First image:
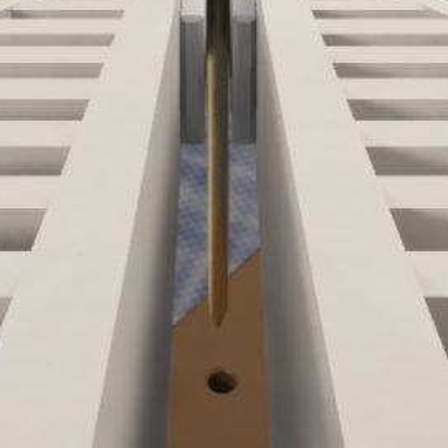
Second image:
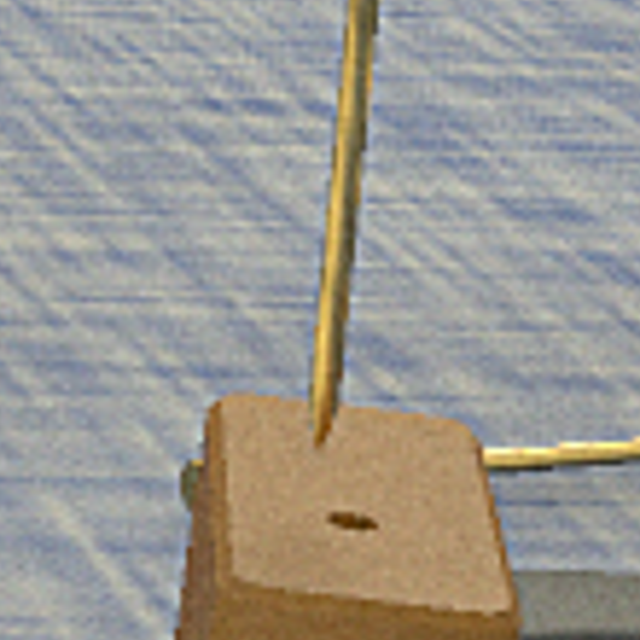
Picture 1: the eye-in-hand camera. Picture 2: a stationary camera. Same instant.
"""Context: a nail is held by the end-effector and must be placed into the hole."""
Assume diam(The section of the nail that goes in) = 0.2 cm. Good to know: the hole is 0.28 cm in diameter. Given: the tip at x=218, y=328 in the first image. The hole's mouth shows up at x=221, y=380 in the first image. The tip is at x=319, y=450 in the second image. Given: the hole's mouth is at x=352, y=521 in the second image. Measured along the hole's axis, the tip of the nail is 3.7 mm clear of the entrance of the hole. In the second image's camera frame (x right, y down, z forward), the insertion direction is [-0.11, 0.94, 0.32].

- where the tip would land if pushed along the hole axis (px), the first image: x=216, y=353
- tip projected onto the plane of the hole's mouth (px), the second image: x=311, y=503
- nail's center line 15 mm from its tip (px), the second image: x=341, y=229
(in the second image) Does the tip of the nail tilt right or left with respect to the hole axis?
right
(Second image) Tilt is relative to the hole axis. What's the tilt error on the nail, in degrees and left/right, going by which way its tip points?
3° right
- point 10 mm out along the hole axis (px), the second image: x=374, y=375
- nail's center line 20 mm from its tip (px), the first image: x=218, y=176
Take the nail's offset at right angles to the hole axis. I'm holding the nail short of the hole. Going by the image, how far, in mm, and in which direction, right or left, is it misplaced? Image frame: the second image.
3 mm, left
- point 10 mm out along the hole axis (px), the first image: x=226, y=310
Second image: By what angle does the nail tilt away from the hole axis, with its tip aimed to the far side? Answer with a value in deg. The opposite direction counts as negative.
1
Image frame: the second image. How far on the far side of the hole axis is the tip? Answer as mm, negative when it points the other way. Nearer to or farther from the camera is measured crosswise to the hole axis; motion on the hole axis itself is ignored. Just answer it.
2
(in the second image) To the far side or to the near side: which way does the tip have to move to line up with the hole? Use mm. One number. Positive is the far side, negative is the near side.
-2
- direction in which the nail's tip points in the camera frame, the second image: [-0.07, 0.94, 0.34]
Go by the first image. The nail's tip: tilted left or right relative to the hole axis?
right
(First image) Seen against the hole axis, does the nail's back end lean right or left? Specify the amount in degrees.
3° left
